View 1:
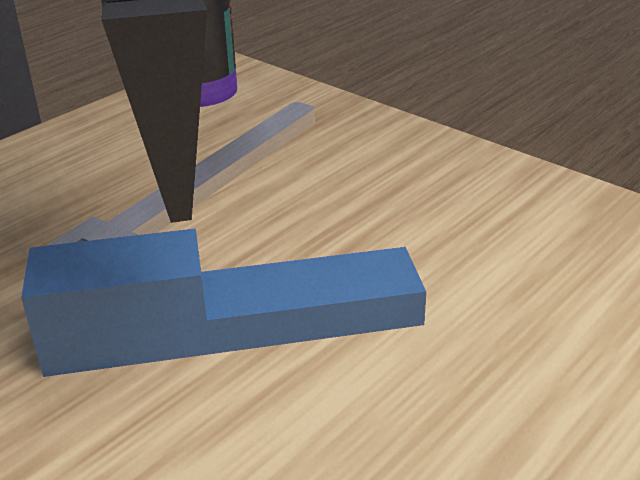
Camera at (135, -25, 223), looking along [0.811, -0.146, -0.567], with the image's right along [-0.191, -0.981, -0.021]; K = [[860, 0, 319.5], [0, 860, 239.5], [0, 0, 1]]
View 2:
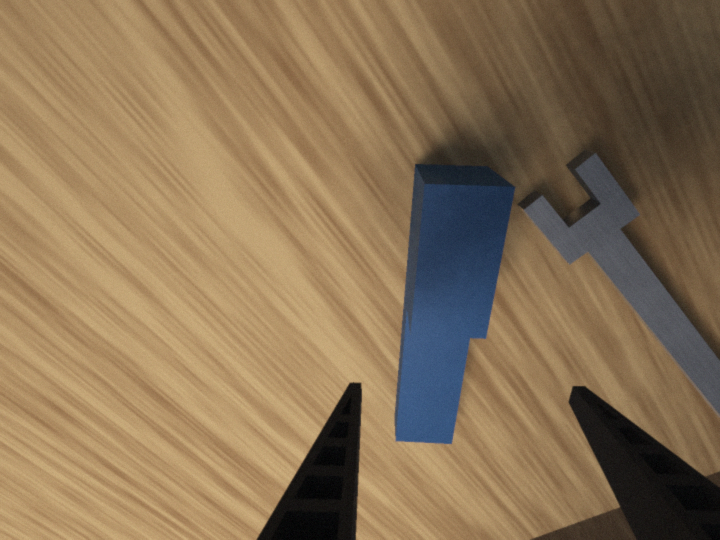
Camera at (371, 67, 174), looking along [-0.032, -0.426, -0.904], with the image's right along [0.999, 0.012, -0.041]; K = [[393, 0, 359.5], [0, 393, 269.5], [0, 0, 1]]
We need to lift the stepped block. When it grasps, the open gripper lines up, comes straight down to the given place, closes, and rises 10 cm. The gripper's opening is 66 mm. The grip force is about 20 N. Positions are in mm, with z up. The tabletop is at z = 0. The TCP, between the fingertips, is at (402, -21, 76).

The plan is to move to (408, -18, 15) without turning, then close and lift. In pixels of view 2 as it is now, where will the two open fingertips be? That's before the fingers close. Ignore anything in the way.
(380, 291) and (526, 292)

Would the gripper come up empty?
No.

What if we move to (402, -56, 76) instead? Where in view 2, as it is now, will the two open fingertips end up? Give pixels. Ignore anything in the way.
(360, 463) and (547, 468)

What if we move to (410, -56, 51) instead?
(383, 411) and (544, 414)
